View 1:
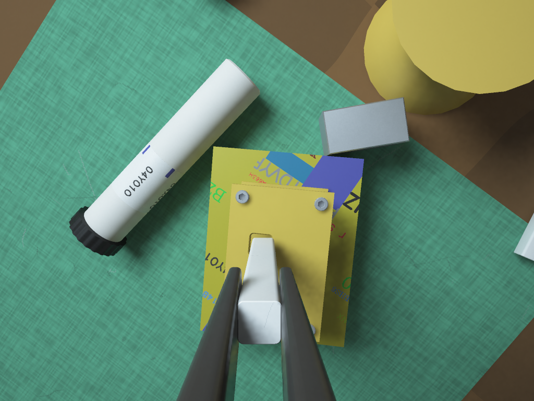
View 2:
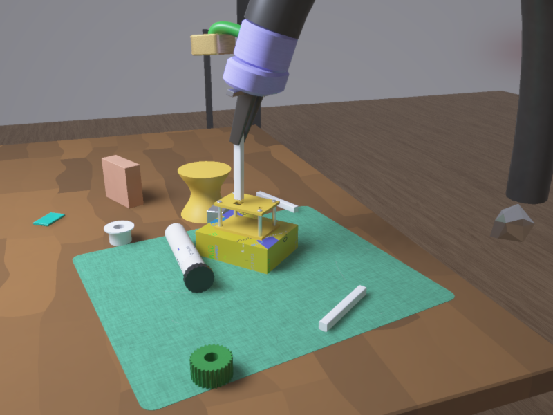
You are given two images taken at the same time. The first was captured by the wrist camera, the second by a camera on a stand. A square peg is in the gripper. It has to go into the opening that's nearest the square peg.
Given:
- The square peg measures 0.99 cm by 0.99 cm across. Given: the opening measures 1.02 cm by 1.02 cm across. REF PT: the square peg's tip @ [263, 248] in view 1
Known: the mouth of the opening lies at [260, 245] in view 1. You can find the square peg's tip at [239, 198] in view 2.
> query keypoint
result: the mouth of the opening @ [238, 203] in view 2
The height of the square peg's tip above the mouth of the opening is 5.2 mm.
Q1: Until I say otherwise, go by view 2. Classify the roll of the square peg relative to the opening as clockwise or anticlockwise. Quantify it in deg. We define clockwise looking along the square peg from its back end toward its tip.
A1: 5° anticlockwise

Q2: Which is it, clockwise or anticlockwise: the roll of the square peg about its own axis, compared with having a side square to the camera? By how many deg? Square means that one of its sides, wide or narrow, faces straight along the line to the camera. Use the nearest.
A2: Unclear from this view: somewhere between 55° clockwise and 5° anticlockwise. A closer look or another angle would help.

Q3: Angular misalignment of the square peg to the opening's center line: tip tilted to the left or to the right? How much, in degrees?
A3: 1° left

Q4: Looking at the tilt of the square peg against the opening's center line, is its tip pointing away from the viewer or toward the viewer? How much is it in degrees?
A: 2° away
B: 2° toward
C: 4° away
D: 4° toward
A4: D

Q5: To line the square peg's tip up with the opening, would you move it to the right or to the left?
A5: Left

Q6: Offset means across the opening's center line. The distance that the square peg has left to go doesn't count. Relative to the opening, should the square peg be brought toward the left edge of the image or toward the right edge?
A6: It should be brought toward the left edge.

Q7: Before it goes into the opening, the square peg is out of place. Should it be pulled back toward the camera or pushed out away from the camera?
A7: Pulled back

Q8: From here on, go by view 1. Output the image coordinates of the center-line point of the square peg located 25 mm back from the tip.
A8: [262, 260]

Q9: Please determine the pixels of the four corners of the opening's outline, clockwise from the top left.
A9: [250, 233], [272, 235], [270, 257], [248, 255]

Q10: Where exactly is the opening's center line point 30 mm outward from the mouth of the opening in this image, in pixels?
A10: [253, 260]

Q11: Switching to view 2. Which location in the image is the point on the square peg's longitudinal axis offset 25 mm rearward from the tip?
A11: [239, 179]

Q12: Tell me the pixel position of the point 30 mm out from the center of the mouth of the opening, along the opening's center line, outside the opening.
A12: [237, 180]

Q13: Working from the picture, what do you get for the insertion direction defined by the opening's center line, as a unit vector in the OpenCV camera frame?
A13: [0.00, 0.92, 0.38]

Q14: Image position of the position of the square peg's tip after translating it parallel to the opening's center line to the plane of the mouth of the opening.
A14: [239, 202]

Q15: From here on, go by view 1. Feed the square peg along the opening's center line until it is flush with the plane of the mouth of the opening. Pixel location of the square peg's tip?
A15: [264, 246]

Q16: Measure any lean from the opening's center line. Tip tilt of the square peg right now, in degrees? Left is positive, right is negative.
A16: +4°

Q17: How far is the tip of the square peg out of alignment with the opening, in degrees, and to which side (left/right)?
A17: 4 degrees, left
